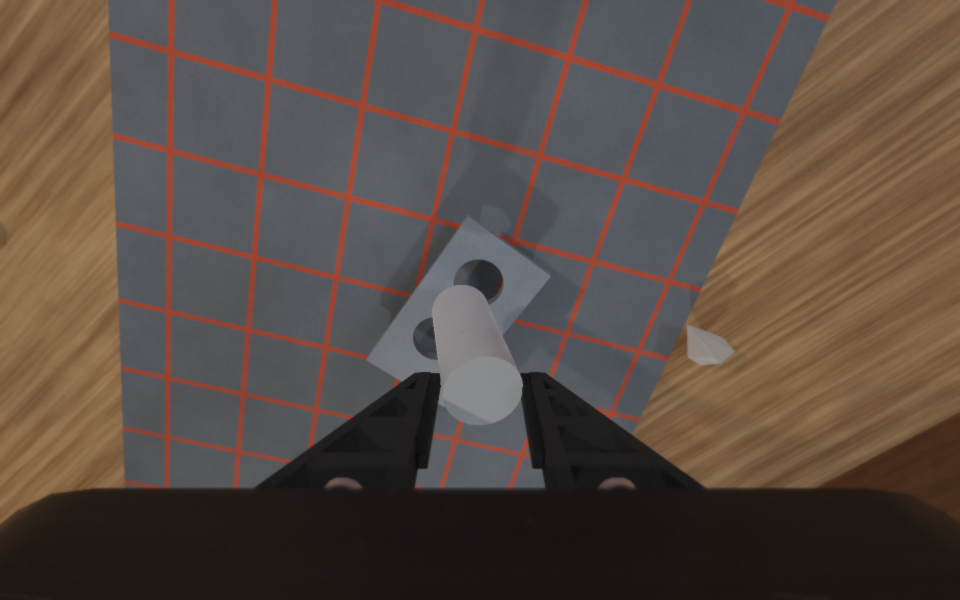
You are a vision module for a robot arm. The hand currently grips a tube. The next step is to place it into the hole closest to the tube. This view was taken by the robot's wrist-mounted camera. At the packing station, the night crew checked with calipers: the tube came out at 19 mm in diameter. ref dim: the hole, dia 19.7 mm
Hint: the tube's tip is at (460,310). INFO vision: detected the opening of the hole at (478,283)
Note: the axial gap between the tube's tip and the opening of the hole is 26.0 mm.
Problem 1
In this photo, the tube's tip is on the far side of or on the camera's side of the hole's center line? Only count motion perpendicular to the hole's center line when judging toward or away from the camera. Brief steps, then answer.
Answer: Tip at (460,310), hole at (478,283)
Gap along the axis ≈ 26.0 mm
Pushed straight in, it lands at (463,285)
Its miss has a component of 3.2 px away from the camera
Scale that way ≈ 2.42 px/mm
Offset = 3.2 / 2.42 = 1.3 mm
=> Far side
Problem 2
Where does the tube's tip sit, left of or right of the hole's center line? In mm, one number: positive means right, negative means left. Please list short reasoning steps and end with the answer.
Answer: Tip at (460,310), hole at (478,283)
Gap along the axis ≈ 26.0 mm
Pushed straight in, it lands at (463,285)
Its miss has a component of 15.4 px left
Scale that way ≈ 2.54 px/mm
Offset = 15.4 / 2.54 = 6.1 mm
=> -6.1
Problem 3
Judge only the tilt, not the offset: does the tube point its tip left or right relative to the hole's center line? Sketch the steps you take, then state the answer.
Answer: Tip at (460,310)
30 mm back along its center line: (472,354)
If it were straight, that would be at (455,351)
The difference has a component of 17.5 px right
At about 3.7 px/mm, that's 17.5 / 3.7 = 4.7 mm
Its tail end leans asin(4.7 / 30) = 9° that way, so its tip points left
=> Left
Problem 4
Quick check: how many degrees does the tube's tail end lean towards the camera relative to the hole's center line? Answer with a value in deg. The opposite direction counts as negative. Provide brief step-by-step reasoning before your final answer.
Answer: Tip at (460,310)
30 mm back along its center line: (472,354)
If it were straight, that would be at (455,351)
The difference has a component of 2.4 px away from the camera
At about 3.3 px/mm, that's 2.4 / 3.3 = 0.7 mm
Its tail end leans asin(0.7 / 30) = 1° that way, so its tip points towards the camera
=> -1
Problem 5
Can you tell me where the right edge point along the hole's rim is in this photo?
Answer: (503,285)
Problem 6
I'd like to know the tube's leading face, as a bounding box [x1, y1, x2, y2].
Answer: [434, 286, 485, 332]
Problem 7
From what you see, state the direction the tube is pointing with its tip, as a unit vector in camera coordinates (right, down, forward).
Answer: [-0.16, -0.38, 0.91]
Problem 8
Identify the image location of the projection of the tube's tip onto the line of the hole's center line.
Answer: (478,307)
